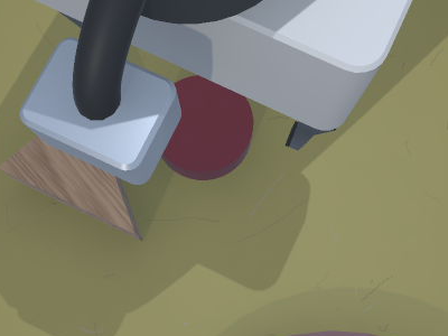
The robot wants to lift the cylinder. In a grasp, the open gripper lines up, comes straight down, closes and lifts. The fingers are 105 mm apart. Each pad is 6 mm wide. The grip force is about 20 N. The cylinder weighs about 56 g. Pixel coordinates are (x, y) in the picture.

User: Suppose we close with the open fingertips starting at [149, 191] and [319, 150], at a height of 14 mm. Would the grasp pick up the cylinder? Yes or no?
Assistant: No
